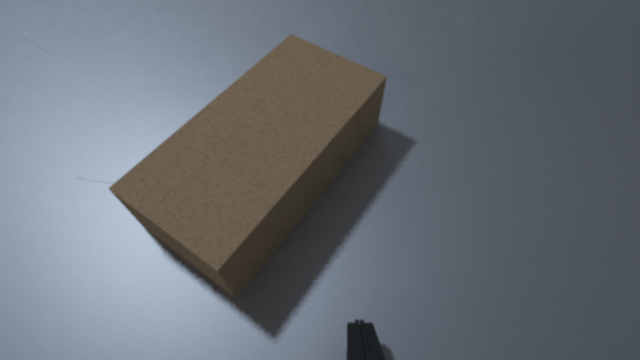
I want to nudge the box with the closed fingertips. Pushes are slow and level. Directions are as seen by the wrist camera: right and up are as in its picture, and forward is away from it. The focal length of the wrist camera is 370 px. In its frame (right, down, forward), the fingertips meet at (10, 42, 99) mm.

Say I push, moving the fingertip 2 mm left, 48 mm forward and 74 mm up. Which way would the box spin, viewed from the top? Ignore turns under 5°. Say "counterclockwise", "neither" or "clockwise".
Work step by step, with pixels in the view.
The push goes from (358, 335) to (341, 98).
In the view, it goes mostly up.
The center of mass is at (267, 150). Projected to the push's height, it's at (269, 162).
The push's line passes right of the center of mass.
Pushing up, right of the center of mass, turns it counterclockwise.
Answer: counterclockwise

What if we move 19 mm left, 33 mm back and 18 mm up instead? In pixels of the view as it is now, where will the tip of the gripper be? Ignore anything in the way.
(273, 310)
